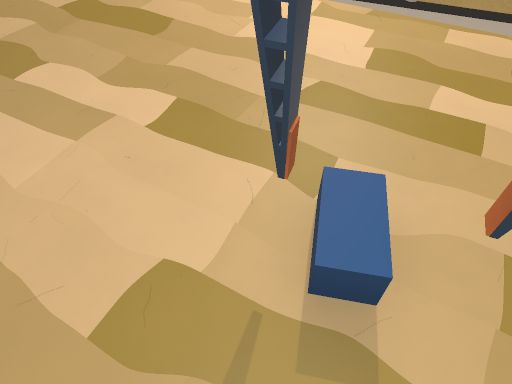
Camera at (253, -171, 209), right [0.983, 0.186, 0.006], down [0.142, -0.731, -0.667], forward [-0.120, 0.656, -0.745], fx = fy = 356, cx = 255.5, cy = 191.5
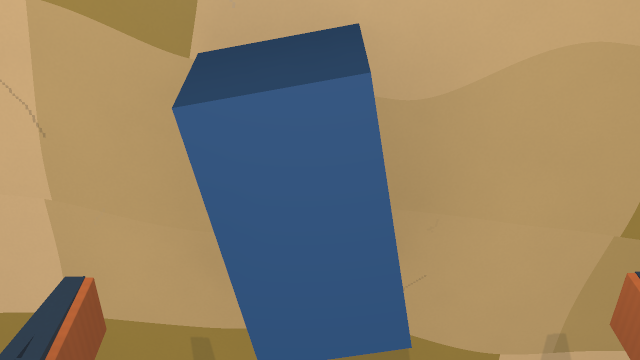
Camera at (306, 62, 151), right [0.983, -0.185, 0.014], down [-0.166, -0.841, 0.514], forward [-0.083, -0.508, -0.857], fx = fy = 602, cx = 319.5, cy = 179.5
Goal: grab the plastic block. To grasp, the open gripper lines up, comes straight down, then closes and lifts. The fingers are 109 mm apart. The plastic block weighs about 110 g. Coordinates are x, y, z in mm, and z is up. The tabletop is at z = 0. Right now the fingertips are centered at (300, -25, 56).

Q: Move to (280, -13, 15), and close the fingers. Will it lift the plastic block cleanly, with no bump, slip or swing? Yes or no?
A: Yes

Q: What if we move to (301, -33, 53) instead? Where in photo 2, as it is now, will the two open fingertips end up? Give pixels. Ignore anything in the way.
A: (120, 319) and (614, 314)

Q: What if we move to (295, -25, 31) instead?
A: (112, 235) and (552, 232)

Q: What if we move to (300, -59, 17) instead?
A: (182, 295) and (552, 291)
